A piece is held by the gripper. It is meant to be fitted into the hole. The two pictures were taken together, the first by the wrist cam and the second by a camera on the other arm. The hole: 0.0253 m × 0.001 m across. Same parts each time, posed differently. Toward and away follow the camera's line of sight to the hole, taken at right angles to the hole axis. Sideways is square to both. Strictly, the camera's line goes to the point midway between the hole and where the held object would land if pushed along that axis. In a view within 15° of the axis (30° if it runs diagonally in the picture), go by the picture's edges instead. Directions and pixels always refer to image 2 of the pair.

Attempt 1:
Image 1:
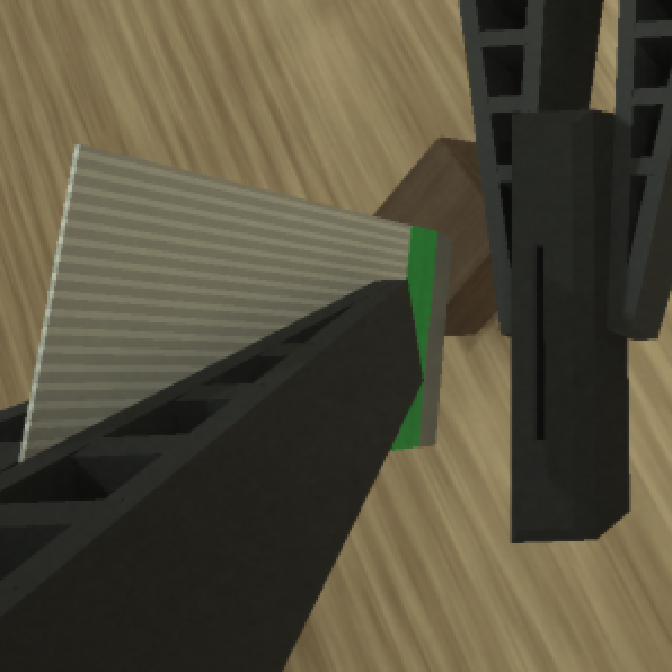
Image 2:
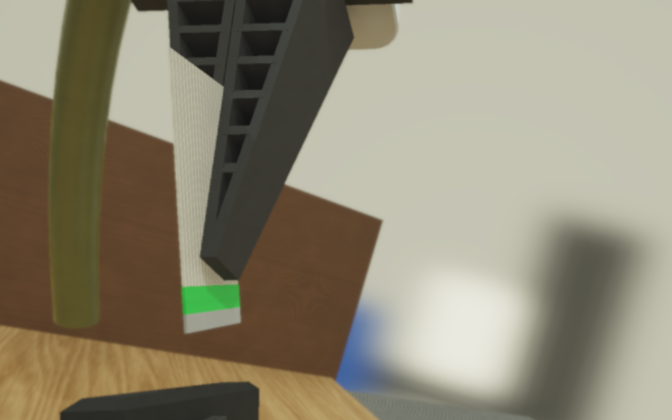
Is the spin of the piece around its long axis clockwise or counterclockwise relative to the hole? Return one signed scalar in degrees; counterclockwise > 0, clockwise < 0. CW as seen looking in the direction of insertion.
0
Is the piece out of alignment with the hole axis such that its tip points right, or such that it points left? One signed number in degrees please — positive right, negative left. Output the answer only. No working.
4
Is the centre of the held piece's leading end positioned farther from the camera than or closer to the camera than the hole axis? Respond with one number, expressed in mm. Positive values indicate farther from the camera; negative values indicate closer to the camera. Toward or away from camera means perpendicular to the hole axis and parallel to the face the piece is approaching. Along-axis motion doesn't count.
-5
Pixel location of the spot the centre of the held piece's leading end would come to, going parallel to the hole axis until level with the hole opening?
(214, 387)

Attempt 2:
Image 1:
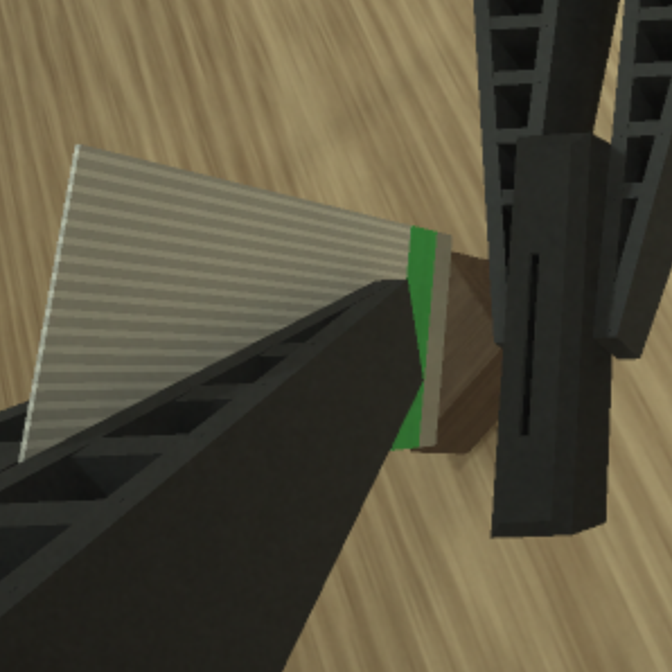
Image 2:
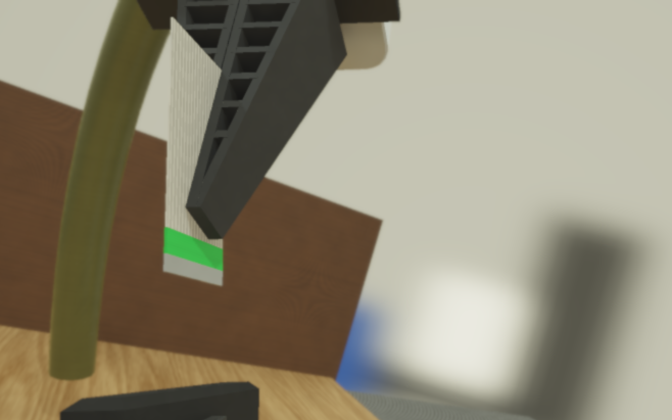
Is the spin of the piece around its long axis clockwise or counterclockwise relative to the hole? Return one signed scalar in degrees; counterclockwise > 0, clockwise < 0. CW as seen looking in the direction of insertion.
0
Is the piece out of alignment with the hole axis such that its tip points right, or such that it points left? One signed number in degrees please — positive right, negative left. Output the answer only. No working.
0
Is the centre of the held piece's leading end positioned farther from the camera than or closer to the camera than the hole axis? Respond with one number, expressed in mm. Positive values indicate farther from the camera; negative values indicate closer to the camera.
0
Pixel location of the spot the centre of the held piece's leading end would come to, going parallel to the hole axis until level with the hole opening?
(193, 387)

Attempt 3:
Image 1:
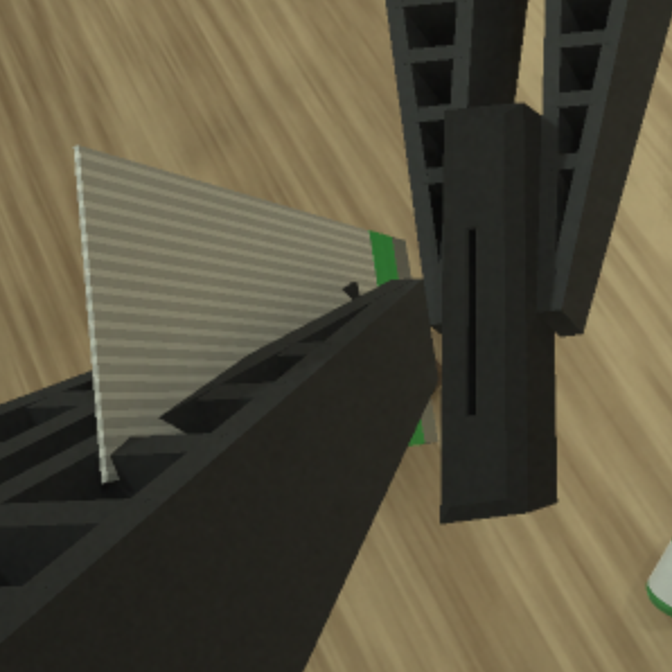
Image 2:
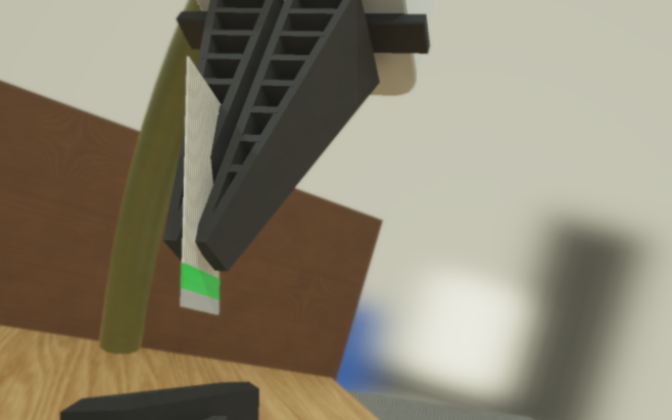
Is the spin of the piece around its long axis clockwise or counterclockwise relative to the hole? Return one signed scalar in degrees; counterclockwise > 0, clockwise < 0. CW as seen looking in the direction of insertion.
10
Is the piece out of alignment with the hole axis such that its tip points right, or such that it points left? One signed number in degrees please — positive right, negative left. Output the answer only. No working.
0
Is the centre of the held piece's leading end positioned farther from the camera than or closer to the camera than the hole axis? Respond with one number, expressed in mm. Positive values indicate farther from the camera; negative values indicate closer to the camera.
3
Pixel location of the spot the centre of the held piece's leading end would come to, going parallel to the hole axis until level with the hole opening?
(199, 386)

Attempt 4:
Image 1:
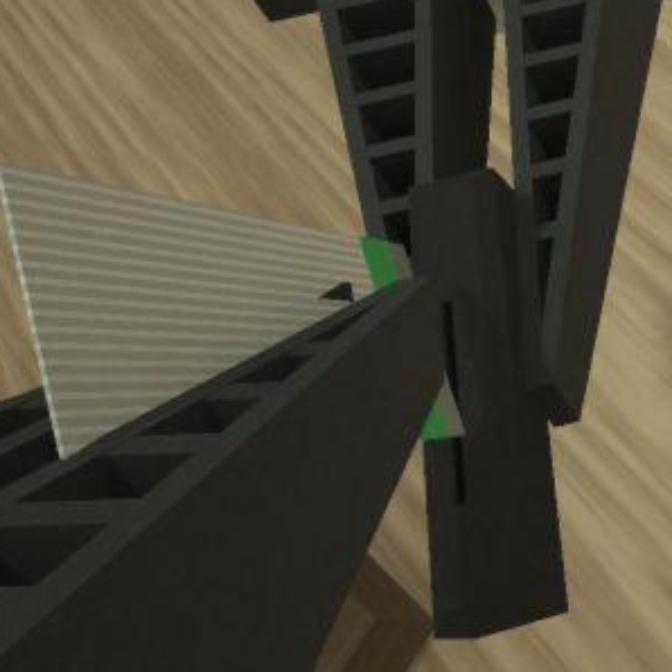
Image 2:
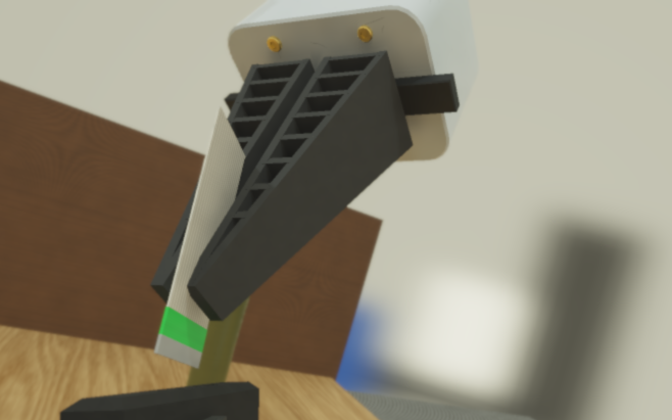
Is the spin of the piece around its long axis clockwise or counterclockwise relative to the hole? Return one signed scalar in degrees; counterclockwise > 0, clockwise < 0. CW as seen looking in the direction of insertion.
10
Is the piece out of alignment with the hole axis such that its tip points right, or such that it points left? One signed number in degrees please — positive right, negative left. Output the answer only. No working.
-11
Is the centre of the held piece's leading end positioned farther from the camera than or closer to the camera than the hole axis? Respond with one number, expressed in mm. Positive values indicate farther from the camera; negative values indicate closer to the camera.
-5
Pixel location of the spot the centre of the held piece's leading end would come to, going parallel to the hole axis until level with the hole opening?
(177, 389)

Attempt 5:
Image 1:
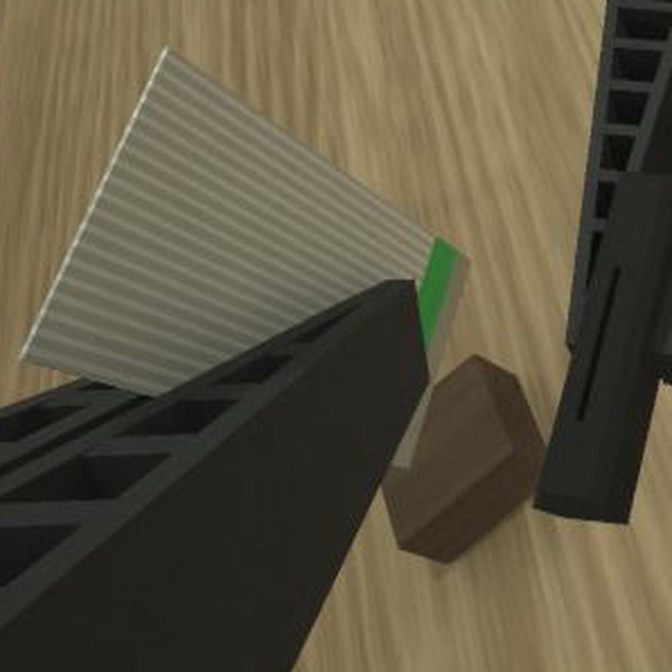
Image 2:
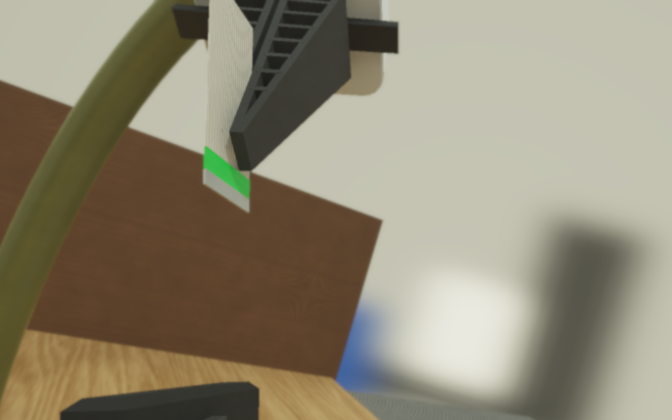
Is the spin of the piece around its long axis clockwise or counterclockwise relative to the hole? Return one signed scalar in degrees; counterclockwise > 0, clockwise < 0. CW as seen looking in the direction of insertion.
0
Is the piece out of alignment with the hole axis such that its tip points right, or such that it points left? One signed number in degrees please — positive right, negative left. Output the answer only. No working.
-1
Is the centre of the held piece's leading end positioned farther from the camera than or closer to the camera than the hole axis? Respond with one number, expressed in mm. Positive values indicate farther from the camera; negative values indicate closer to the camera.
13
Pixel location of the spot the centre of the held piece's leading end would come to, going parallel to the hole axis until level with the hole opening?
(224, 383)
